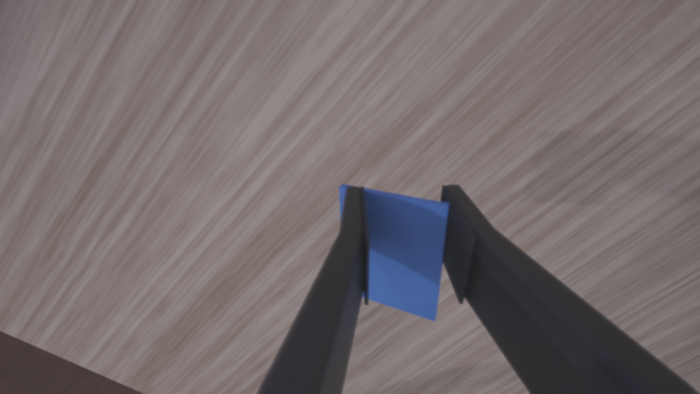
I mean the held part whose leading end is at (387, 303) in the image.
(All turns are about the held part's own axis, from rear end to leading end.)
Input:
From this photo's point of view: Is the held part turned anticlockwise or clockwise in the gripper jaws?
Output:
Clockwise

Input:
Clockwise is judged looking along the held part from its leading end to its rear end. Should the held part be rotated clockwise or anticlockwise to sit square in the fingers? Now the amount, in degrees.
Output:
Clockwise, 27.0°
